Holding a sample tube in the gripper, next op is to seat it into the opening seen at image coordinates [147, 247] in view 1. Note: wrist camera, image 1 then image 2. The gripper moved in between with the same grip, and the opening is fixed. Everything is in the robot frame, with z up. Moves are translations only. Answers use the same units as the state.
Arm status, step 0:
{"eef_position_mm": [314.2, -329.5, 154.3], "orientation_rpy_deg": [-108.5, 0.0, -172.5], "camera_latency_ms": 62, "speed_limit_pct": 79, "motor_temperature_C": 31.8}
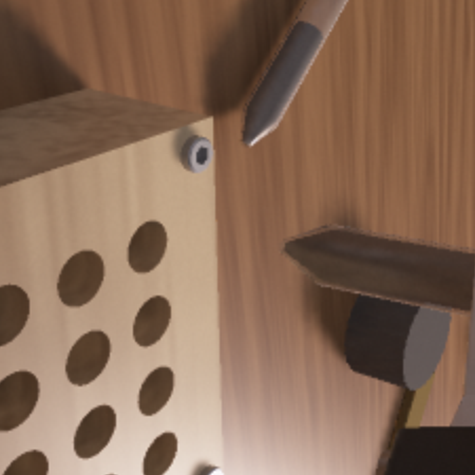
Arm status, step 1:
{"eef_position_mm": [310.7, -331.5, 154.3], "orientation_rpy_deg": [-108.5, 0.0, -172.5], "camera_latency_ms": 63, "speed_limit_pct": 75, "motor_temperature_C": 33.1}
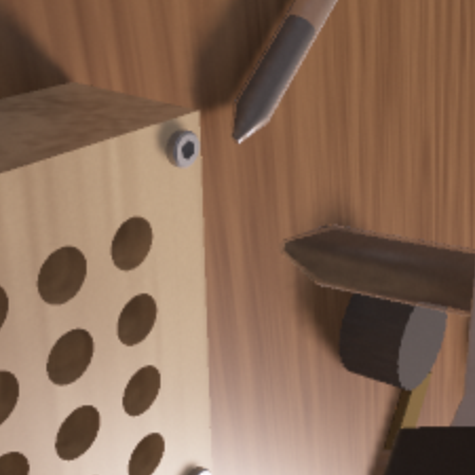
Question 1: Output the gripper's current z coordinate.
154.3
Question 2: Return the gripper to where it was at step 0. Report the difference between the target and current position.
[3.5, 2.0, 0.0]
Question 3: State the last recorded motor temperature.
33.1 C
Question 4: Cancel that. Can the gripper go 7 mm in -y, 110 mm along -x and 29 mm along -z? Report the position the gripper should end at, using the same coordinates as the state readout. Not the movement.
[200.7, -338.5, 125.3]
